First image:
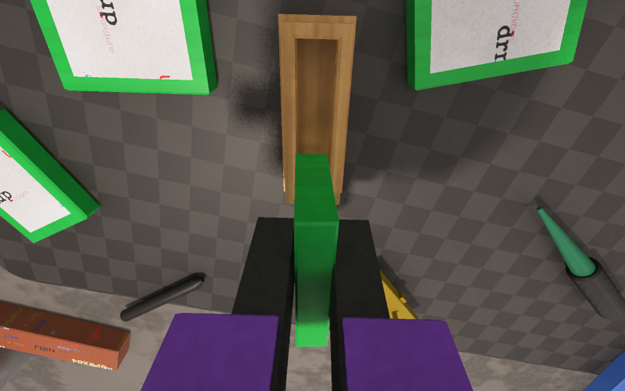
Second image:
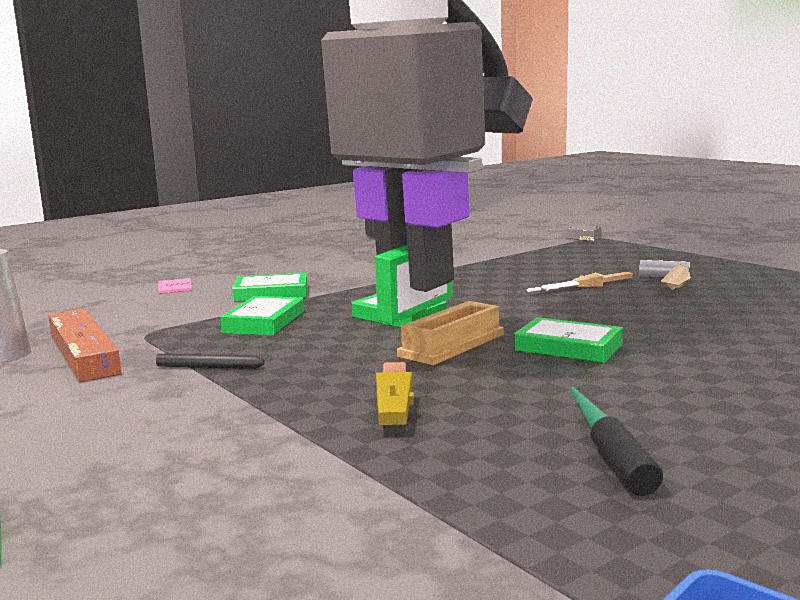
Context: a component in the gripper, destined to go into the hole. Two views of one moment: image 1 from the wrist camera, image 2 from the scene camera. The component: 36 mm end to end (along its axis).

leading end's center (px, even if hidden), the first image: (309, 216)
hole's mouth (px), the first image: (314, 127)
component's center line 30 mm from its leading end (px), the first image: (312, 279)
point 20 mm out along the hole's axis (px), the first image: (313, 149)
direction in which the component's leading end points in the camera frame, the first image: [-0.04, -0.57, 0.82]
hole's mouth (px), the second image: (451, 315)
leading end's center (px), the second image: (416, 309)
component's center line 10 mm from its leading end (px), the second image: (415, 291)
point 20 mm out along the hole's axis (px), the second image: (450, 281)
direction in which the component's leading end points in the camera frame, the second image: [0.03, 0.94, 0.34]
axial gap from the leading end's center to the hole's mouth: 0.011 m
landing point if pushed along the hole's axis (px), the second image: (416, 328)
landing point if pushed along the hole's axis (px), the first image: (310, 200)
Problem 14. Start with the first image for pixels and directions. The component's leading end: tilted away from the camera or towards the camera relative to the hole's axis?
towards
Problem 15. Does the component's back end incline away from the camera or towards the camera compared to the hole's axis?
away
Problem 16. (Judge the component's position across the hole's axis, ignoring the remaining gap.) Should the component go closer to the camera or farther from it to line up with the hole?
Closer
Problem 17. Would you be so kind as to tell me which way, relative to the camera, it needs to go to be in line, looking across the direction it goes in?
Toward the camera
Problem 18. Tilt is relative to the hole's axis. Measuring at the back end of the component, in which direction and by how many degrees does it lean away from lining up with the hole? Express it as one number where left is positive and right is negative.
-3°
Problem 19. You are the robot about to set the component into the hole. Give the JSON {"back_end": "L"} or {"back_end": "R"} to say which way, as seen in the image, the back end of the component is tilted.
{"back_end": "R"}
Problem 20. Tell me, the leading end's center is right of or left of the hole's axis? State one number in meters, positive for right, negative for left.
0.000
